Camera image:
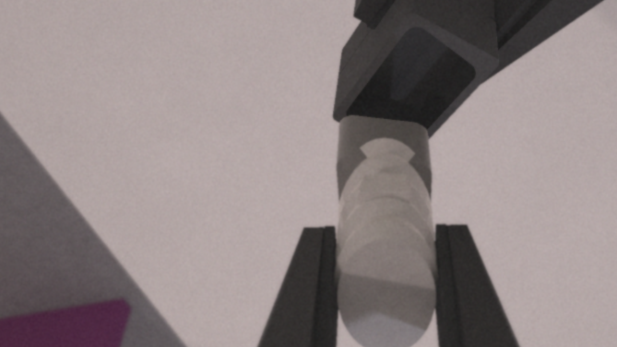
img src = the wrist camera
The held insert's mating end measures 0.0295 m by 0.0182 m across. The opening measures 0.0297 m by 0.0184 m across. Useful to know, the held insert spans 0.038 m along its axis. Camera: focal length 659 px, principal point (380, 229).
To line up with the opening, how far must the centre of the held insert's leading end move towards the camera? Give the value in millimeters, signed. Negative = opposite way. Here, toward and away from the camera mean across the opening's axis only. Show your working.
Leading end at (384, 169), opening at (411, 91)
Gap along the axis ≈ 13.5 mm
Pushed straight in, it lands at (387, 125)
Its miss has a component of 35.6 px further from the camera
Scale that way ≈ 3.35 px/mm
Offset = 35.6 / 3.35 = 10.6 mm
Answer: 10.6
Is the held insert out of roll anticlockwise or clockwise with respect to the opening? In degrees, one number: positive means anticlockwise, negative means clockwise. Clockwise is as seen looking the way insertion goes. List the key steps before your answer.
Across its leading end, its midline runs from (344, 170) to (424, 169)
Matched to the opening, that would run from (349, 153) to (417, 185)
So it's rolled about 32° anticlockwise
Answer: 32
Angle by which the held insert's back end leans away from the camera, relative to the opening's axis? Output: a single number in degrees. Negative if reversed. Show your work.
If it were straight, the held insert would be seen about 48° from end-on
It's seen about 38° from end-on
Its back end leans 48 - 38 = 10° nearer to the camera, so its leading end points further from the camera
Answer: -10
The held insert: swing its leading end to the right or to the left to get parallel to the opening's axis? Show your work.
Leading end at (384, 169)
30 mm back along its center line: (386, 270)
If it were straight, that would be at (376, 287)
The difference has a component of 9.3 px to the right
At about 5.35 px/mm, that's 9.3 / 5.35 = 1.7 mm
Its back end leans asin(1.7 / 30) = 3° that way, so its leading end points to the left
Answer: right
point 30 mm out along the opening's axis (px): (407, 198)
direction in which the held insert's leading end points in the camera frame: [-0.01, -0.68, 0.73]
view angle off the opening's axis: 41°
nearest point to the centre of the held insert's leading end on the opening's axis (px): (409, 136)
